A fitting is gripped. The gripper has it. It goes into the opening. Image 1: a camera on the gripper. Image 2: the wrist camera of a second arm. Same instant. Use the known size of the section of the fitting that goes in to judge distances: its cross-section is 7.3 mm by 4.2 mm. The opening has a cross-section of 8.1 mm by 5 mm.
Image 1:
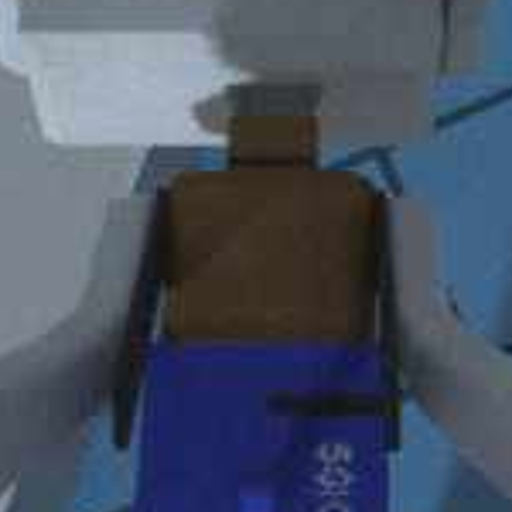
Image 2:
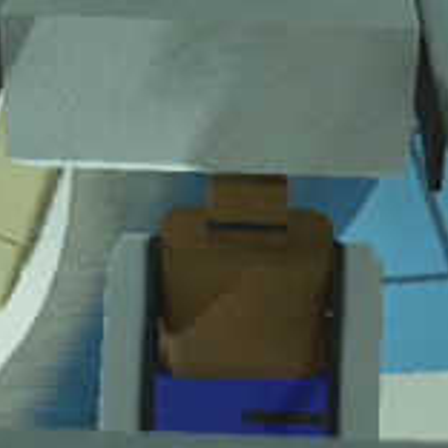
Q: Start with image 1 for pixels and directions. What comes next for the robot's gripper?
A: It's lined up and straight, so guide it straight in.

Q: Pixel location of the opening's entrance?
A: [274, 101]

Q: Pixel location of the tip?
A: [274, 128]

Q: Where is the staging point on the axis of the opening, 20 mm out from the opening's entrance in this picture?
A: [269, 316]

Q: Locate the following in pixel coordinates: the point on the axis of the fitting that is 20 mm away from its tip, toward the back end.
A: [268, 349]

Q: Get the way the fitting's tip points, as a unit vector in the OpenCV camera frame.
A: [0.01, -0.84, 0.55]

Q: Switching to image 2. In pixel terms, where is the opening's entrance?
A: [249, 146]

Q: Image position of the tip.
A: [248, 172]

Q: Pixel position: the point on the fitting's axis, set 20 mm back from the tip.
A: [242, 343]

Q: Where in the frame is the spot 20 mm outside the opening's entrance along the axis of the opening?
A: [243, 321]

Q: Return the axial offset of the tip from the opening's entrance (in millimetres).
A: 2.8

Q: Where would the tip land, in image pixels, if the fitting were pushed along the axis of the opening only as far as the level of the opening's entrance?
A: [249, 146]

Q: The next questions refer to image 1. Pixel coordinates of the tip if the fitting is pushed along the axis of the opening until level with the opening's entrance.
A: [274, 101]
